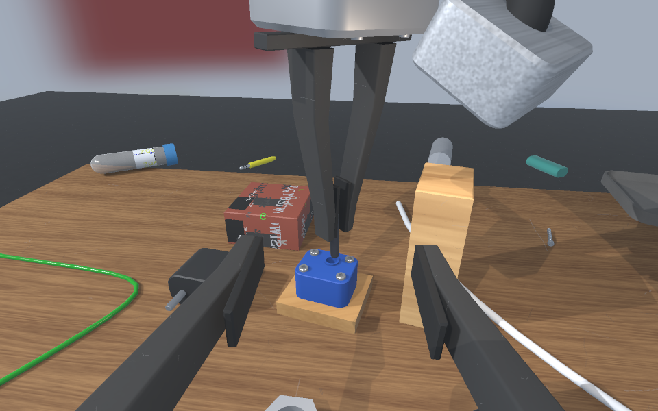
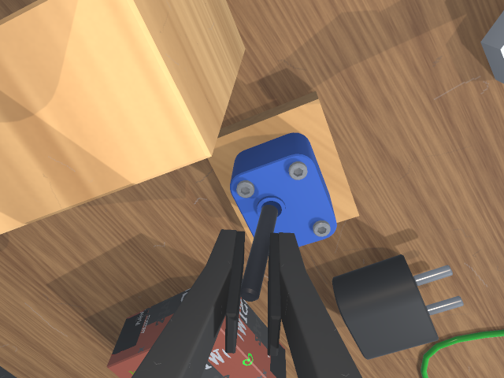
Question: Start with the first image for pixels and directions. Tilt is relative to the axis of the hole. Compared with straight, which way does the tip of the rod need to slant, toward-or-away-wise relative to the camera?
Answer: Away from the camera
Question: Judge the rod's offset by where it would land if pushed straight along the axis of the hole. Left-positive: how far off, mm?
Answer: -2.0 mm
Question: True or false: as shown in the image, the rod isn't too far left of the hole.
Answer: True
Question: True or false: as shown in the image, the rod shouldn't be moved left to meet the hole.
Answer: False
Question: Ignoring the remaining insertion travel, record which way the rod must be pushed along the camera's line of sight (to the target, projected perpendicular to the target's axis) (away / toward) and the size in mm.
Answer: Away, 1.2 mm
